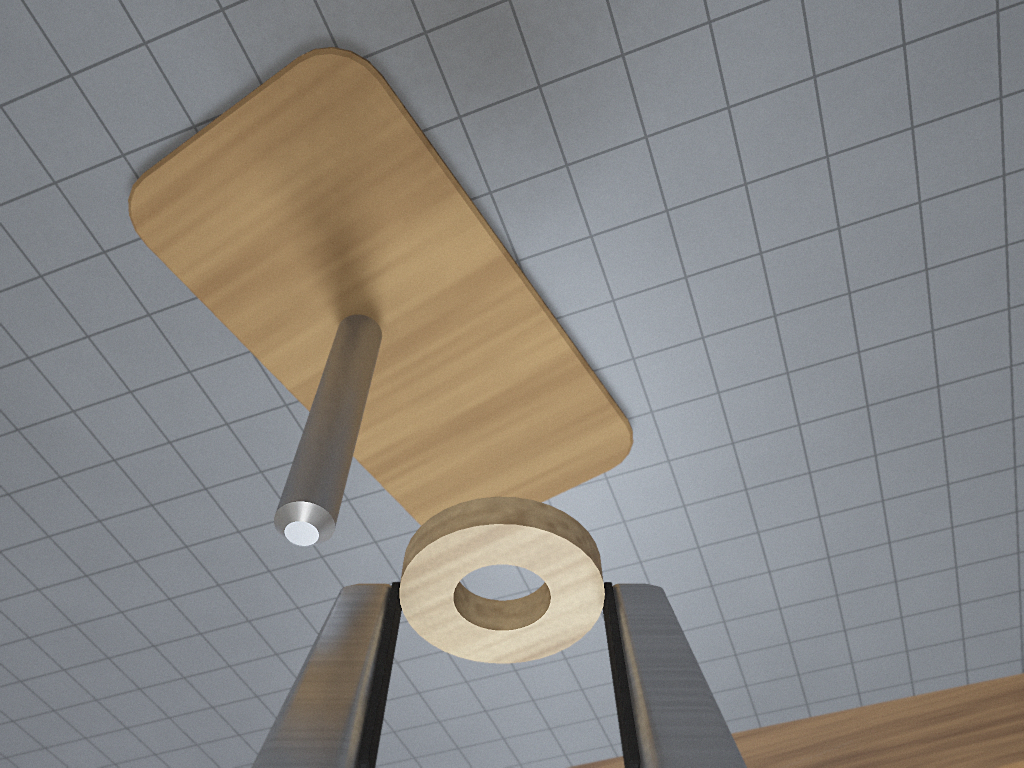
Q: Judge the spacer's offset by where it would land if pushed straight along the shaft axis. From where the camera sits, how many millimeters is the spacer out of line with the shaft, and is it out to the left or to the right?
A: 27 mm, to the right
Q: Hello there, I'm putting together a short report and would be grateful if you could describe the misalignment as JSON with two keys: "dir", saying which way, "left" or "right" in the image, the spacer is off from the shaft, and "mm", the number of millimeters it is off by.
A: {"dir": "right", "mm": 27}
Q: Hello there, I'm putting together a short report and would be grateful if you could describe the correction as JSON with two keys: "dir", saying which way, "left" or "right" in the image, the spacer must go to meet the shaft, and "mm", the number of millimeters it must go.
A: {"dir": "left", "mm": 27}
